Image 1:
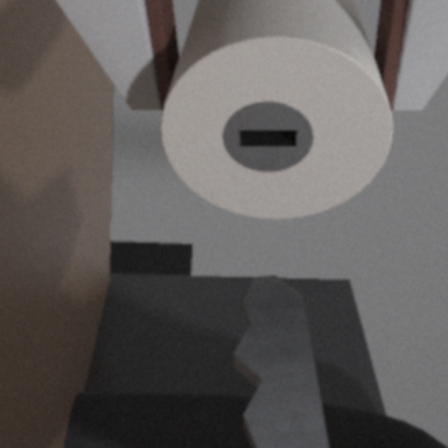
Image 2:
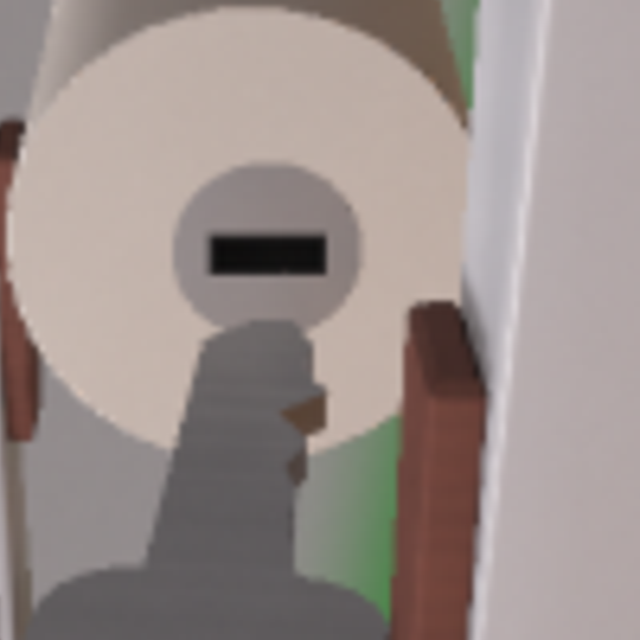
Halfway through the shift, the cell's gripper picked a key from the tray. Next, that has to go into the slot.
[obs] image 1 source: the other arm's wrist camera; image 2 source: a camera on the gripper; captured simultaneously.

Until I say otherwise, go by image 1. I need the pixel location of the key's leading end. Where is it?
(265, 282)
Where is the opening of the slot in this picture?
(268, 138)
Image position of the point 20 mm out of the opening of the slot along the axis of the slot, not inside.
(265, 242)
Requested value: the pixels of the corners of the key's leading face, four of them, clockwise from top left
(254, 276), (275, 274), (275, 288), (255, 290)
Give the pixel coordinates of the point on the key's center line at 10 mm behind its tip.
(273, 365)
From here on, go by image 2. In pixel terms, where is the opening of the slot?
(266, 253)
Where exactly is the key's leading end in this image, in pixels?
(273, 338)
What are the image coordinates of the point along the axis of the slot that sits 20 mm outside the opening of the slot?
(270, 378)
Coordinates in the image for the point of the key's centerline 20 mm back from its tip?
(240, 500)
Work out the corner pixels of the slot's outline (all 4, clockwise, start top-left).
(206, 233), (327, 233), (326, 273), (206, 273)
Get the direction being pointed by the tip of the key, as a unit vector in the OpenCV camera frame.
[0.13, -0.61, 0.78]
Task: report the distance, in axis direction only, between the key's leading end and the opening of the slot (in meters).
0.023
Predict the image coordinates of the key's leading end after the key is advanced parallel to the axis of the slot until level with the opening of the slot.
(268, 200)
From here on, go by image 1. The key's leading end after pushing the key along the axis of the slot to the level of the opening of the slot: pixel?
(267, 158)
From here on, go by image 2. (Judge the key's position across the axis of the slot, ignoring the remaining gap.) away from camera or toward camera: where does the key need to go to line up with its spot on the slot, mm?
away from camera, 4 mm
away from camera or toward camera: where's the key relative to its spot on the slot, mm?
toward camera, 4 mm
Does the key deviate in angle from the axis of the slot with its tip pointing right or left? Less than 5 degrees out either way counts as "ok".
right
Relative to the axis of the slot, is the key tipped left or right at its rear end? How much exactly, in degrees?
6 degrees left
